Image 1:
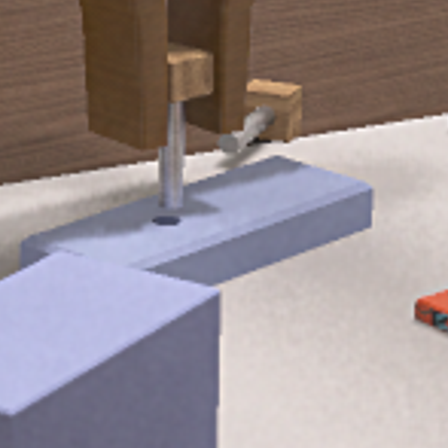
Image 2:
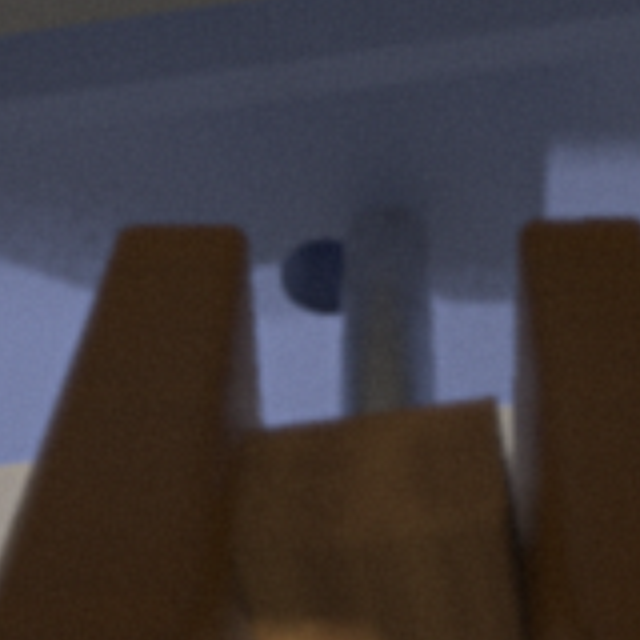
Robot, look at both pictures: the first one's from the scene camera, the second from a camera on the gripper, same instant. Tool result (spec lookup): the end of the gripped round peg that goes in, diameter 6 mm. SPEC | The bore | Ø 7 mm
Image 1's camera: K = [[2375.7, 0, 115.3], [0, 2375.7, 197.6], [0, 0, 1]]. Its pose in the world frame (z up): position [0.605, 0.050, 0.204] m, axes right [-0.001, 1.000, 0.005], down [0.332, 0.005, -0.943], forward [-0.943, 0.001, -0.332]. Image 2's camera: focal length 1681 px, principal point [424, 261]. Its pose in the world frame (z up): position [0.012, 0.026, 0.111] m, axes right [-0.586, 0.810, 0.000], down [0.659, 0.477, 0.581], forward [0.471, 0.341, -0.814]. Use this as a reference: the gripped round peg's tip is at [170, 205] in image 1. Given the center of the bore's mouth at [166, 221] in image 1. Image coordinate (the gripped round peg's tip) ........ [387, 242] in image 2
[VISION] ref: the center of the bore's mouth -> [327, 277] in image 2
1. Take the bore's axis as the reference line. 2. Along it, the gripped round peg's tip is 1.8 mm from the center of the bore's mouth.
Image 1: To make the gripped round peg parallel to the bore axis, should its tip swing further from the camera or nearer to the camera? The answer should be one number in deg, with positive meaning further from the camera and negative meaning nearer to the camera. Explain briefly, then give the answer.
If it were straight, the gripped round peg would be seen about 70° from end-on
It's seen about 73° from end-on
Its back end leans 73 - 70 = 3° further from the camera, so its tip points nearer to the camera
So: 3
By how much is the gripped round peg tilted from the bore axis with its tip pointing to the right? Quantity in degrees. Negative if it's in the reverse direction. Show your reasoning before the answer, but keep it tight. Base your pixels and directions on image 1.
Tip at [170, 205]
30 mm back along its center line: [171, 83]
If it were straight, that would be at [172, 84]
The difference has a component of 0.8 px to the left
At about 4.25 px/mm, that's 0.8 / 4.25 = 0.2 mm
Its back end leans asin(0.2 / 30) = 0° that way
So: 0
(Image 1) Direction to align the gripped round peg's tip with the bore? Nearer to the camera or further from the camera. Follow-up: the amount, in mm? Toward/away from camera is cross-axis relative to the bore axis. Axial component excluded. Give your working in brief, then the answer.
Image 1: tip at [170, 205], bore at [166, 221]
Image 2: tip at [387, 242], bore at [327, 277]
Let g be the gap along the axis, d the offset away from image 1's camera, and s the offset to the right in image 1
s ≈ 0.8 mm
In image 1 it looks 3.8 mm out along the axis: 0.94 g + 0.34 d = 3.8
In image 2 it looks -2.9 mm out along the axis: 0.59 g - 0.69 d + 0.42 s = -2.9
Solving: g = 1.8 mm, d = 6.2 mm
So: Nearer, 6.2 mm
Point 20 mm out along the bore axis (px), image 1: [168, 140]
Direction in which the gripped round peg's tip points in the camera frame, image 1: [0.00, 0.96, 0.29]
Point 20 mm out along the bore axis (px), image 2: [312, 465]
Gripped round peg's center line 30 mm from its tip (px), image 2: [388, 534]
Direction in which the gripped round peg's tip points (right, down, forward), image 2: [-0.02, -0.55, 0.83]
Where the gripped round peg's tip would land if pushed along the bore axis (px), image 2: [387, 227]
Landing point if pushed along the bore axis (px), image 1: [170, 212]
